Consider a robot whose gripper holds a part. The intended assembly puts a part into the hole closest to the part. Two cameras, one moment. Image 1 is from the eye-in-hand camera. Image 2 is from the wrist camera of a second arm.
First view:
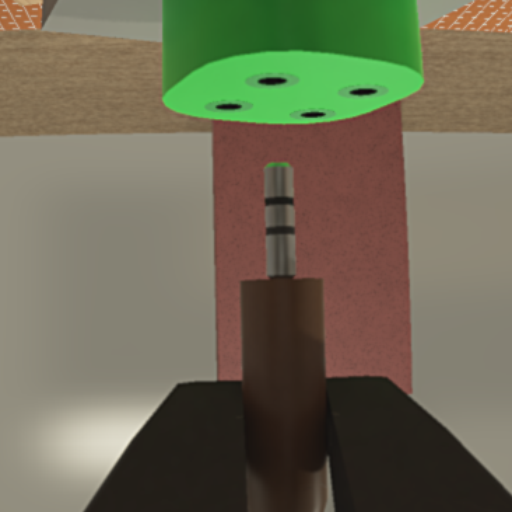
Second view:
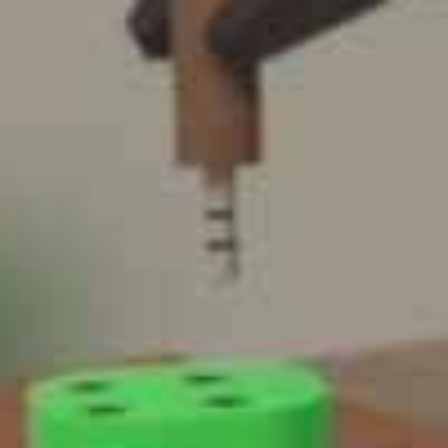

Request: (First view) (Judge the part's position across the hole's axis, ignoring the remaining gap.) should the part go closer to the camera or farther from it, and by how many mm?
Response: farther from the camera, 3 mm

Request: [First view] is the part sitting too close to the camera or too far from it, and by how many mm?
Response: too close to the camera, 3 mm

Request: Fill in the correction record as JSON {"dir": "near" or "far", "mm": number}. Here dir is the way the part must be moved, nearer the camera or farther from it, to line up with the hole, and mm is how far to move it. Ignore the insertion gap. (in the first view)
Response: {"dir": "far", "mm": 3}
